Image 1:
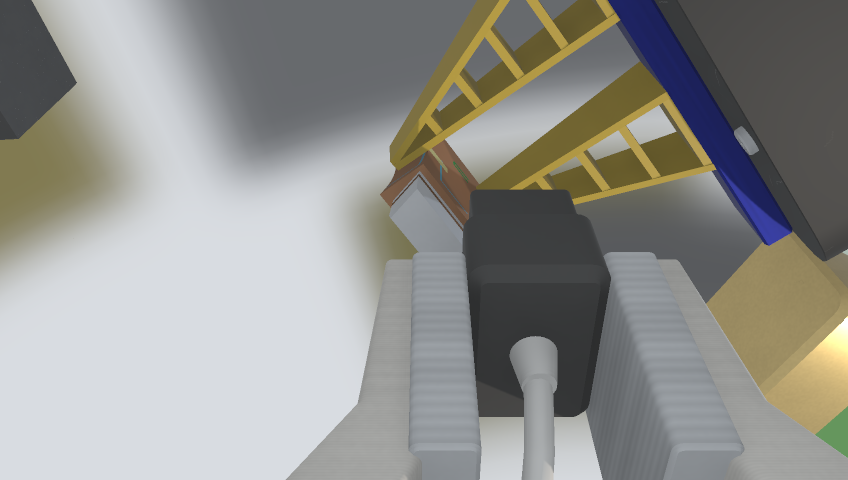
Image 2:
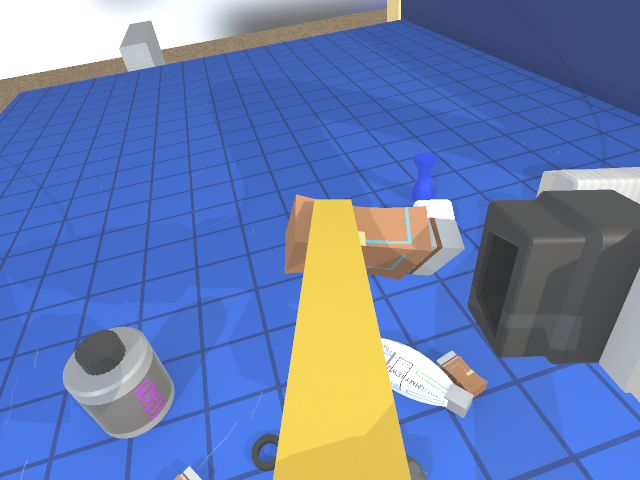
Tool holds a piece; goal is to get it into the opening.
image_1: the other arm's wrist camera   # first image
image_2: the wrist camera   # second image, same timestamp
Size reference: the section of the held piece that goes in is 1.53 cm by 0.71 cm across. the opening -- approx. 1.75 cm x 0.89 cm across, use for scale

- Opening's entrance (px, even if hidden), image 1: (515, 253)
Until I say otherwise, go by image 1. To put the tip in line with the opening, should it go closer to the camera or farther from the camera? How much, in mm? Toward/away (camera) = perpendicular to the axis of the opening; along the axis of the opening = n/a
Farther, 3 mm
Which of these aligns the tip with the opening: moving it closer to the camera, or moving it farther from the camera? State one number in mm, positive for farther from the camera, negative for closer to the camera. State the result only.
3
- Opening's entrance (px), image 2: (493, 278)
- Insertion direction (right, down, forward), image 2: [1.00, -0.03, 0.05]
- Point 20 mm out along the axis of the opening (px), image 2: (382, 282)
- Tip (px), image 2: (445, 247)
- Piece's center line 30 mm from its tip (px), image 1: (436, 171)
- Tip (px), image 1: (427, 233)
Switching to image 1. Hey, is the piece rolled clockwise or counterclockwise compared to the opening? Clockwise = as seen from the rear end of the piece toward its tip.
Clockwise
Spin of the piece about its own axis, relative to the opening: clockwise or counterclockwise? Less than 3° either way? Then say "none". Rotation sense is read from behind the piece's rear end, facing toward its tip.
Clockwise
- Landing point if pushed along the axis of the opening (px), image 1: (427, 246)
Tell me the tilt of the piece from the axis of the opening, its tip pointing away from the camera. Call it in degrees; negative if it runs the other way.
-9
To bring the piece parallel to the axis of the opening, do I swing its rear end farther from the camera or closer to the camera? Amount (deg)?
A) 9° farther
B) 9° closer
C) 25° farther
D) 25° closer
B
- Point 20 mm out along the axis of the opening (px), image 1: (503, 192)
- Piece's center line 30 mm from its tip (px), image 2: (304, 237)
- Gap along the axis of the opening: 4 mm
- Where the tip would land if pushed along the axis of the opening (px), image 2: (463, 247)
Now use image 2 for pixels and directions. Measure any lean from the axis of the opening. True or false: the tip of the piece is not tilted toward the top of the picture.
True
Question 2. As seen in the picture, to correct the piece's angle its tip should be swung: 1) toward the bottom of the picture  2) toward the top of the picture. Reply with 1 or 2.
2
